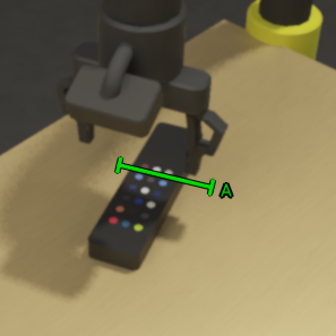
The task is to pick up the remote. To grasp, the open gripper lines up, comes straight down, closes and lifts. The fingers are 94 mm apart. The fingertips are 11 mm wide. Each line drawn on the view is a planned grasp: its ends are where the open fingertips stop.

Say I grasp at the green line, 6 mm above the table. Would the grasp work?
Yes.
